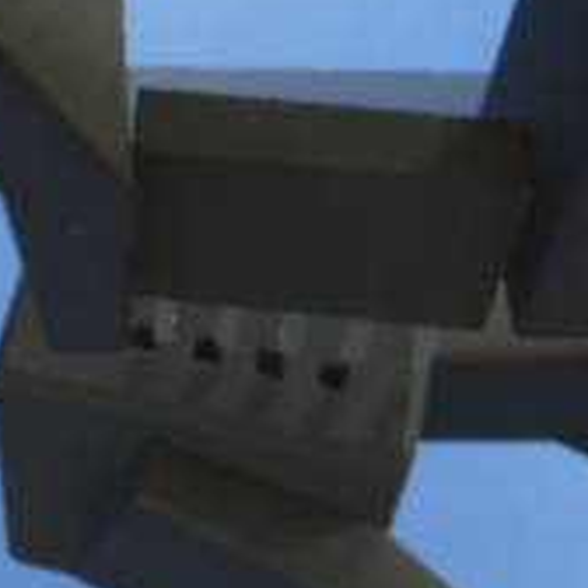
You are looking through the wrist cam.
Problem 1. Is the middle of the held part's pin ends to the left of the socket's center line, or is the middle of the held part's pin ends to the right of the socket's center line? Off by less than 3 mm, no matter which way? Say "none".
right

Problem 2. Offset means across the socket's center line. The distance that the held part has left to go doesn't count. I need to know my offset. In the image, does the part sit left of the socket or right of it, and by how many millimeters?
Right of it, 6.6 mm

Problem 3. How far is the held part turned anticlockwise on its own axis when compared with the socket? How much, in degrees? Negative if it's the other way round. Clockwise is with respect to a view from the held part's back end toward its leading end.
+7

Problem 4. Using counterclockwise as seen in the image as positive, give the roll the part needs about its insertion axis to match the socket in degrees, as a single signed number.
-7

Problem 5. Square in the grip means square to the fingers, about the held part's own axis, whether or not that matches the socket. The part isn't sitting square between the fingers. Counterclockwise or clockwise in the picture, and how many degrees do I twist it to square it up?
Counterclockwise, 8°

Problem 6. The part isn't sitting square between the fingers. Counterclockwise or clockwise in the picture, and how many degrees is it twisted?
Clockwise, 8°

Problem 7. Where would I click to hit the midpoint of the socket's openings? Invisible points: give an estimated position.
(206, 349)

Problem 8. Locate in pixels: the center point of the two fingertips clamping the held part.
(308, 231)

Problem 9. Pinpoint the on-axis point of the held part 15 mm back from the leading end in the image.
(311, 236)

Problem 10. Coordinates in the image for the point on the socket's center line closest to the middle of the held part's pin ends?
(207, 342)

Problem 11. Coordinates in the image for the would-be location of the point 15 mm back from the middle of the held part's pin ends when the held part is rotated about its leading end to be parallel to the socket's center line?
(311, 236)

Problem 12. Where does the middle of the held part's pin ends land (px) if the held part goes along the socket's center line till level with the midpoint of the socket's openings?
(288, 353)
